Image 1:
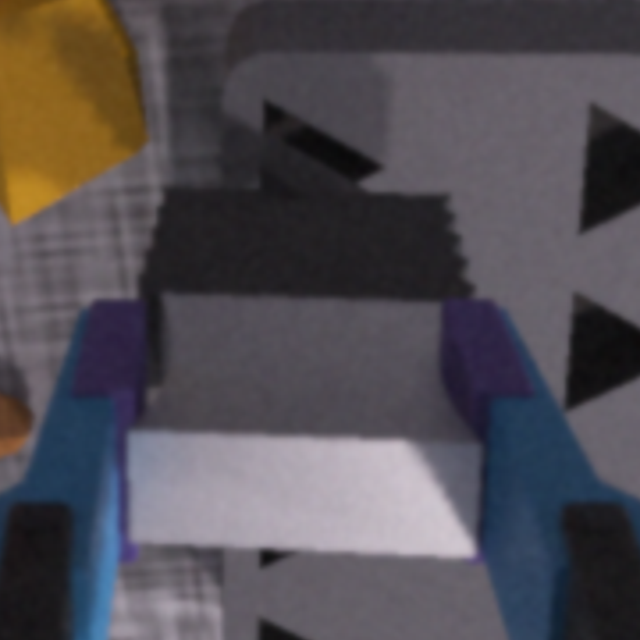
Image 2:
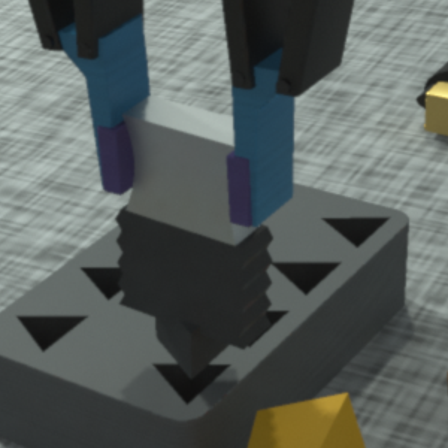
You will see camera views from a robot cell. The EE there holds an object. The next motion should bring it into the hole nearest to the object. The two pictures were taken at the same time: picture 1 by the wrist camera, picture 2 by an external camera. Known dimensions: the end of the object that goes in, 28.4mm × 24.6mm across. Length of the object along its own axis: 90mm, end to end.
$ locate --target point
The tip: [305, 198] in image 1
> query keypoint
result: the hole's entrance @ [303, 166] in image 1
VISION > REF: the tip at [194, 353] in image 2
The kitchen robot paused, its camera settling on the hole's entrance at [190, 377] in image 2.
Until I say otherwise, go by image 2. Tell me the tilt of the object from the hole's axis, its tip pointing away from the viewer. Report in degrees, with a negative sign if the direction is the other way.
+1
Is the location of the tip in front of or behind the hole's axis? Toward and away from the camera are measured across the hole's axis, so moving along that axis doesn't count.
Behind
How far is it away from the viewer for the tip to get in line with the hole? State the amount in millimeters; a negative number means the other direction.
-2.7
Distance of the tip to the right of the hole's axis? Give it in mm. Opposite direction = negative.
+1.8
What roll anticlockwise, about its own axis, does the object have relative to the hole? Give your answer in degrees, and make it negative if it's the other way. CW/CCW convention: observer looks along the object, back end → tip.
0
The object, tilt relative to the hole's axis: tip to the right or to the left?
Left
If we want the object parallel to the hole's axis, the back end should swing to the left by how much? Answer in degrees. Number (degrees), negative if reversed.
+2
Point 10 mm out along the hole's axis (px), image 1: [305, 186]
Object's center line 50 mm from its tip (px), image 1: [303, 328]
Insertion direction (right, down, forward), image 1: [0.03, -0.27, 0.96]
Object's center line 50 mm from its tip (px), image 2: [193, 230]
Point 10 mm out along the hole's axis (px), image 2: [189, 354]
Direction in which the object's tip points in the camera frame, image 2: [0.04, 0.81, 0.59]
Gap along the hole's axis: 8.4 mm
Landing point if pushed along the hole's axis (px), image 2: [195, 372]
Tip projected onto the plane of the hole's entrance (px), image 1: [304, 181]
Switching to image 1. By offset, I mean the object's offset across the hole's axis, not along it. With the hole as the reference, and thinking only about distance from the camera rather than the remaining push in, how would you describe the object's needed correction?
Closer to the camera
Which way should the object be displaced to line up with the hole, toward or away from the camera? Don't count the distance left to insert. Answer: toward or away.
toward
